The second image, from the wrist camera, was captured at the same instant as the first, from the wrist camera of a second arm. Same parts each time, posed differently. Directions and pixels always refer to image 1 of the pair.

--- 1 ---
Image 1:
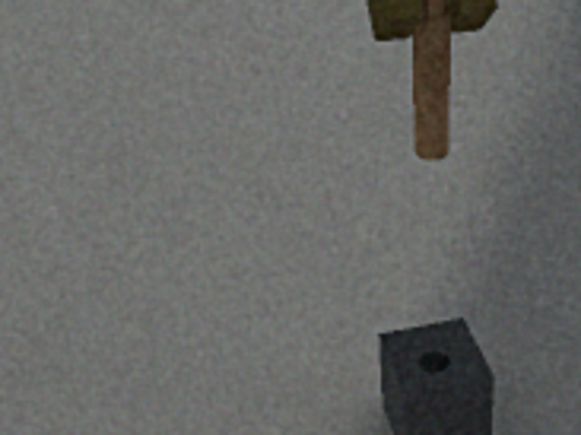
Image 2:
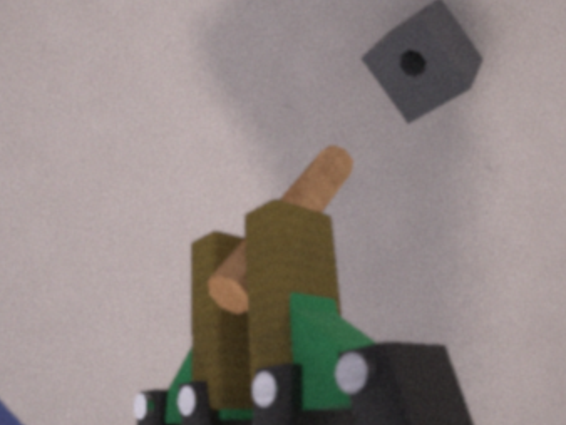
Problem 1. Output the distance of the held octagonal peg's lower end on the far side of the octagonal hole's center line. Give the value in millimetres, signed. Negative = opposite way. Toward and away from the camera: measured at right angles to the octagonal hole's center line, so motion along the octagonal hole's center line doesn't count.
0
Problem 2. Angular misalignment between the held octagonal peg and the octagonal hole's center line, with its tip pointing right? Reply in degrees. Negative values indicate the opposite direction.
0.0
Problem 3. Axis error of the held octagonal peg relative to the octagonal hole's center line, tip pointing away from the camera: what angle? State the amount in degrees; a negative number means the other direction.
0.0
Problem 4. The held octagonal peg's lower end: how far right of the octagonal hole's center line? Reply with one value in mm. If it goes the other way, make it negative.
0

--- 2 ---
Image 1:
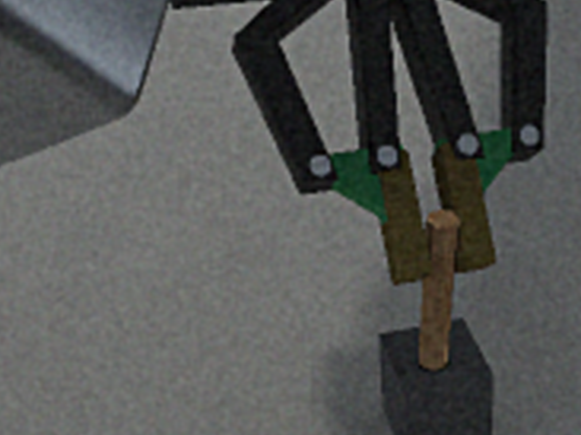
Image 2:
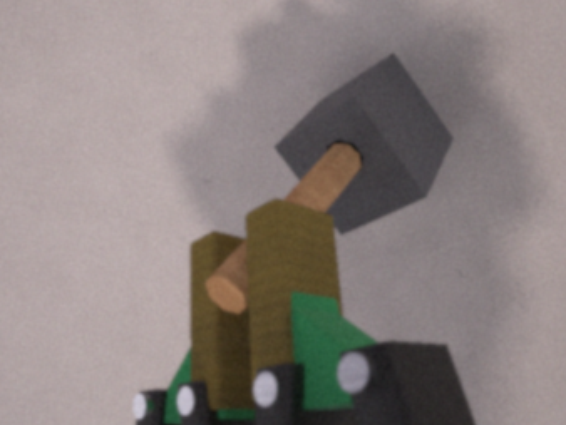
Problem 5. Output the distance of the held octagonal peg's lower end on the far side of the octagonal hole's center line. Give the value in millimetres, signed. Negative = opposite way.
0
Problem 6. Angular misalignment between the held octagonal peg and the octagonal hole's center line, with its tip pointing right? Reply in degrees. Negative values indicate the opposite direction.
-3.4
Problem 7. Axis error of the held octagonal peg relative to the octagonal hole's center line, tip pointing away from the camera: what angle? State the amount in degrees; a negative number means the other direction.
-0.2
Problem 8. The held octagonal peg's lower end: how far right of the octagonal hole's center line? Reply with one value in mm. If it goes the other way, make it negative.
0

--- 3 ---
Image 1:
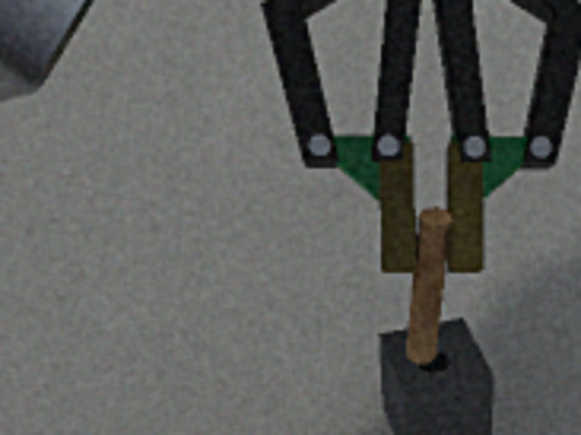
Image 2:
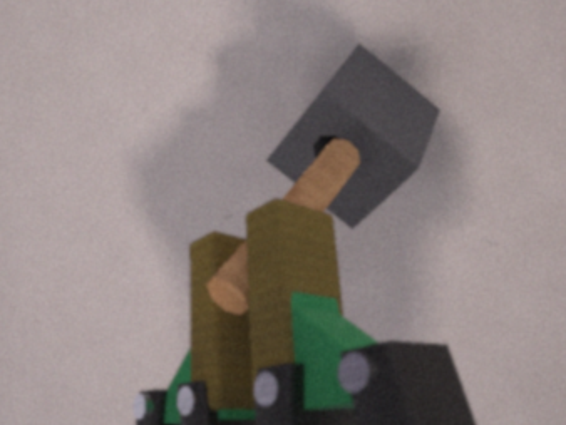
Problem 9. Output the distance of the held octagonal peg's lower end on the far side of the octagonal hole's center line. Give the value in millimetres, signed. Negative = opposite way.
+1
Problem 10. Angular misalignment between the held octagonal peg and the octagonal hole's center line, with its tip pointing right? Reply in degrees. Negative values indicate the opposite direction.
-5.2
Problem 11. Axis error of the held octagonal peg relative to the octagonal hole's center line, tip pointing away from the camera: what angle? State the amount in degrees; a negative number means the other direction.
+2.8
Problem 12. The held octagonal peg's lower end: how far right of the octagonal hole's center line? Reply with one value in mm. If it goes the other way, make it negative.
-3

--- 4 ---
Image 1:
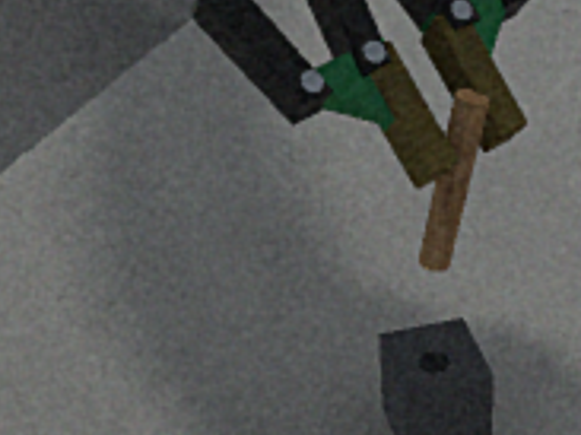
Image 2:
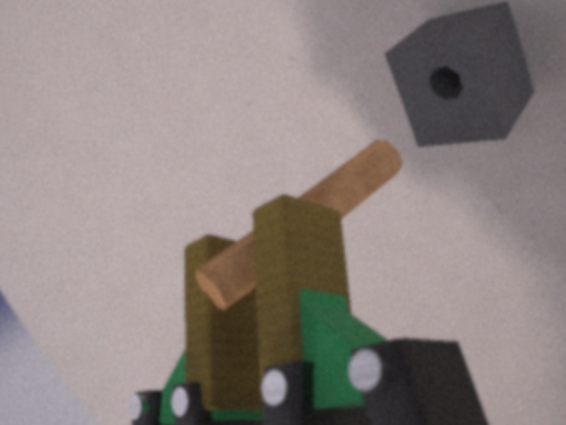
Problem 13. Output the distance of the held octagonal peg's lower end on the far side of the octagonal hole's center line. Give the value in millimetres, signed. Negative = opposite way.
+3
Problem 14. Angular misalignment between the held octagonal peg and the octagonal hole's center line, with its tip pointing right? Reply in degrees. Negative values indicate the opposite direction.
-11.5
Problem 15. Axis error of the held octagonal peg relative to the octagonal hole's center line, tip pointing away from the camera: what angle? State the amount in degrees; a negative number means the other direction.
-3.5
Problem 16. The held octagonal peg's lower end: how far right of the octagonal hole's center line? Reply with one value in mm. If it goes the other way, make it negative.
0

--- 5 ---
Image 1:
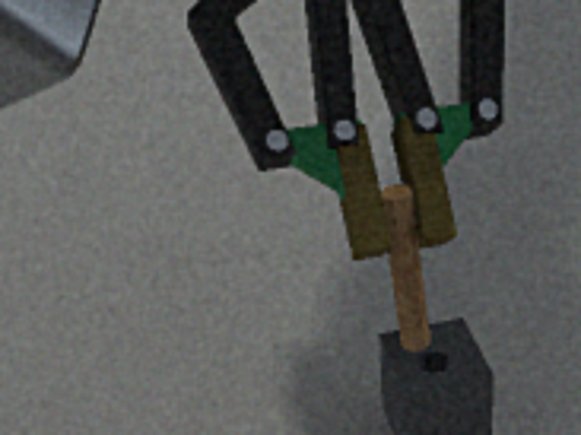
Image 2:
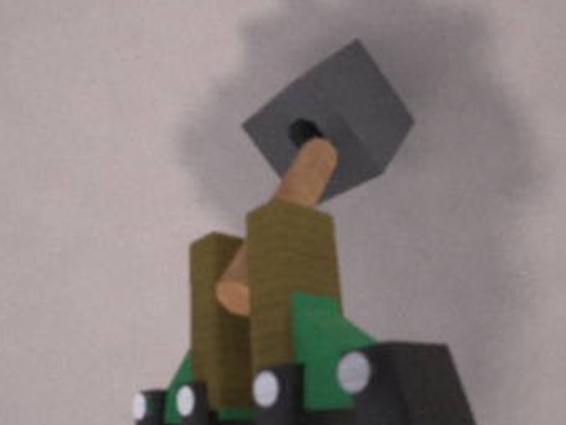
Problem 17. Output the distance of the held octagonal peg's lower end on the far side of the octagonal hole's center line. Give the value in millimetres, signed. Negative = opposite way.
+3
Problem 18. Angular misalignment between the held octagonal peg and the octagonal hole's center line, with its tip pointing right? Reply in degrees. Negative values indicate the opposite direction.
+5.4
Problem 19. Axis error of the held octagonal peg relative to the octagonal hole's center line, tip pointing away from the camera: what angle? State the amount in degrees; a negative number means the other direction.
-4.5
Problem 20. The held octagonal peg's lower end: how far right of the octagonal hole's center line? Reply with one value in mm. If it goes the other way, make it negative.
-4
